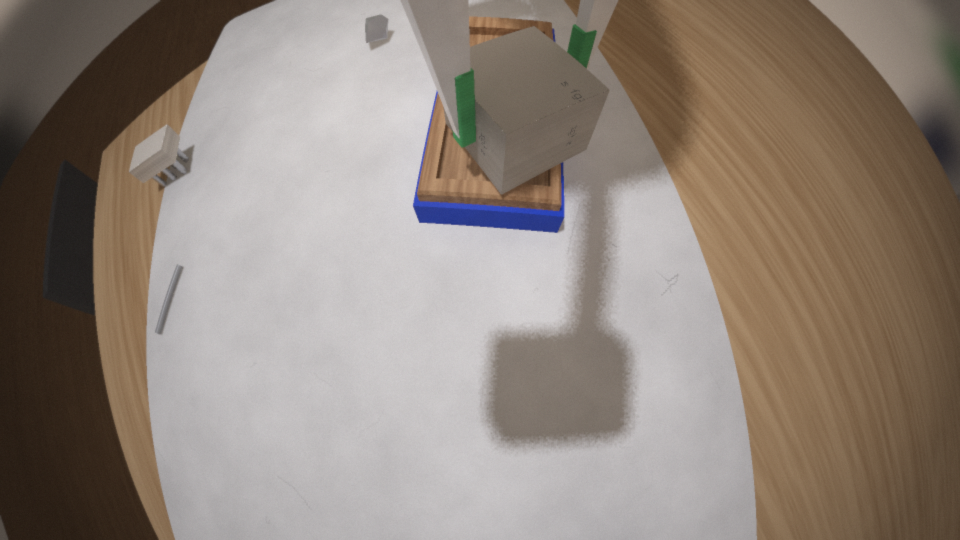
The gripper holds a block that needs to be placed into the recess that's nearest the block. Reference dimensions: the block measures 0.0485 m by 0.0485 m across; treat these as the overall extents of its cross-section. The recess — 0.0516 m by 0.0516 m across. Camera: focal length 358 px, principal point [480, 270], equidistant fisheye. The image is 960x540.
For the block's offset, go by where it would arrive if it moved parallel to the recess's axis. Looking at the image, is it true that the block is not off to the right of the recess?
No
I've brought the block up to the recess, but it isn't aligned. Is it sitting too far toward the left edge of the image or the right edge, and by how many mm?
The right edge, 9 mm
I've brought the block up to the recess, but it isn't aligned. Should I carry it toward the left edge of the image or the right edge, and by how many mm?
The left edge, 9 mm
